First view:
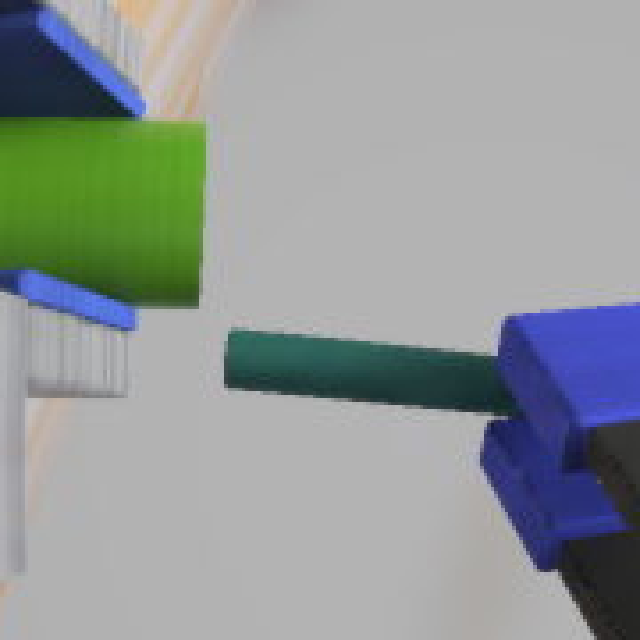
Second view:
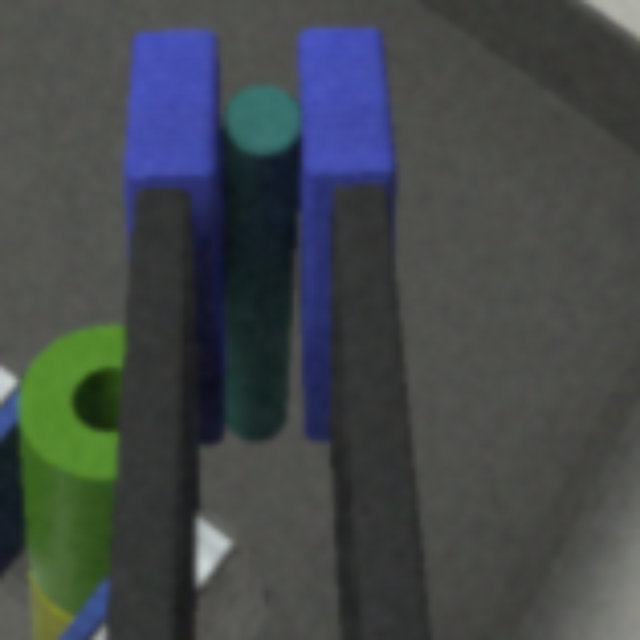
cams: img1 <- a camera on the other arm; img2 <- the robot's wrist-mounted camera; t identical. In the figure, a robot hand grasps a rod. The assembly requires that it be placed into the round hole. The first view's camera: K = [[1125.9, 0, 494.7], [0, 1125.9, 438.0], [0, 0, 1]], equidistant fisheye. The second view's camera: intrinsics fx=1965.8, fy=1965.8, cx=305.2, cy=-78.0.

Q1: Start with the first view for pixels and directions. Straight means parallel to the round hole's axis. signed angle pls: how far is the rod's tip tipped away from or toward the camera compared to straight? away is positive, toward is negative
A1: +10.2°

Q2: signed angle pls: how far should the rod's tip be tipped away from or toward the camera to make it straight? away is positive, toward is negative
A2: -10.2°

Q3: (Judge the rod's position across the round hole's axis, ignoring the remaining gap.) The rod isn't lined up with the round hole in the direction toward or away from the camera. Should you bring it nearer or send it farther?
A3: Nearer

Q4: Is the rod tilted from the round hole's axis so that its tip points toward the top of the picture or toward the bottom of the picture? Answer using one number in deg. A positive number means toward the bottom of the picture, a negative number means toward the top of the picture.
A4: -4.3

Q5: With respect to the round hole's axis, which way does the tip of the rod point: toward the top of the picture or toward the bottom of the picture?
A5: Up
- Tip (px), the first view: (227, 358)
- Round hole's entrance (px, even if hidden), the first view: (200, 215)
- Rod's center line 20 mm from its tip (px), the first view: (448, 380)
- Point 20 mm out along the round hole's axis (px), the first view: (427, 223)
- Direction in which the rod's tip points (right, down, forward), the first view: [-0.99, -0.10, -0.13]
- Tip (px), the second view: (256, 413)
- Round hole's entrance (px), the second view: (110, 399)
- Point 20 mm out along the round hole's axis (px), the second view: (108, 254)
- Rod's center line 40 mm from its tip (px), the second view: (261, 177)
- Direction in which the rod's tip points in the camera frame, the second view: [-0.03, 0.61, 0.79]
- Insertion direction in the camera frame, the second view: [-0.06, 0.75, 0.66]
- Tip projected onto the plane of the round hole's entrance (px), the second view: (254, 433)
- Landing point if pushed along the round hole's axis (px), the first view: (195, 357)
